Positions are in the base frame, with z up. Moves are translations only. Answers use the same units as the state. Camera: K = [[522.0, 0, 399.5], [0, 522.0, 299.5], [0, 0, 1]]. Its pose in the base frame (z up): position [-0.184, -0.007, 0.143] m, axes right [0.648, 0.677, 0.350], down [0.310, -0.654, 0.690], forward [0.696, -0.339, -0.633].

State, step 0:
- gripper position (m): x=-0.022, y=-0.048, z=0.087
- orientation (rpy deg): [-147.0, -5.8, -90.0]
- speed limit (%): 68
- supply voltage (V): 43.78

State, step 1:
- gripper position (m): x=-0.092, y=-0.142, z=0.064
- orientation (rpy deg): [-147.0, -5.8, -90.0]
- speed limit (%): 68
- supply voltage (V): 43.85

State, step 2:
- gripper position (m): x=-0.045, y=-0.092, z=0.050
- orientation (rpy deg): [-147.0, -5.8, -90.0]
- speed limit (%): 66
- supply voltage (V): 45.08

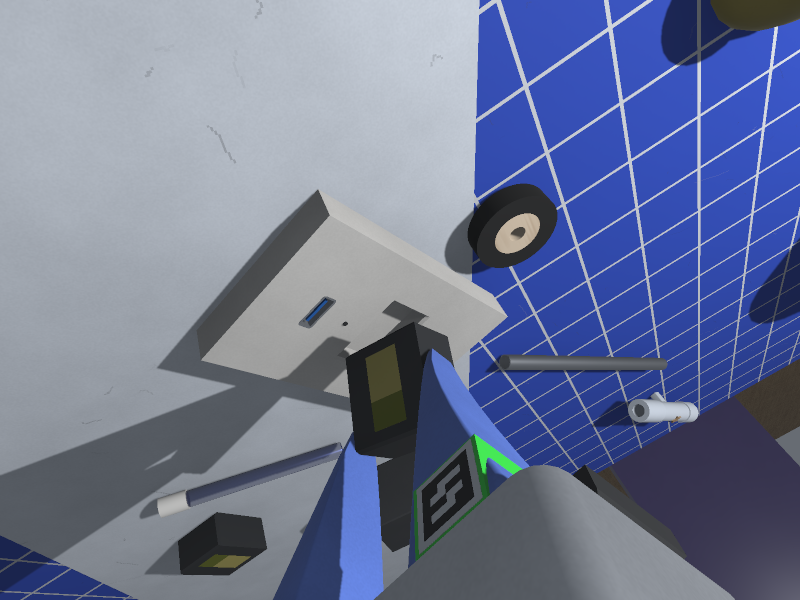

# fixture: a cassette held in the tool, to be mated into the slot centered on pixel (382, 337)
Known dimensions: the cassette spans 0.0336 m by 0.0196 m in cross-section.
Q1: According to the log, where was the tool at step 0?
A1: x=-0.022, y=-0.048, z=0.087
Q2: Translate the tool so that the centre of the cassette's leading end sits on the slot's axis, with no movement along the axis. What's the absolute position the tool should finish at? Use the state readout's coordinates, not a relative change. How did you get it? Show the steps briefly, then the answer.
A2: Now at x=-0.045, y=-0.092, z=0.050
Move by x=0.011, y=-0.011, z=0.000
x: -0.045 + 0.011 = -0.034
y: -0.092 - 0.011 = -0.103
z: 0.050 + 0.000 = 0.050
Answer: x=-0.034, y=-0.103, z=0.050
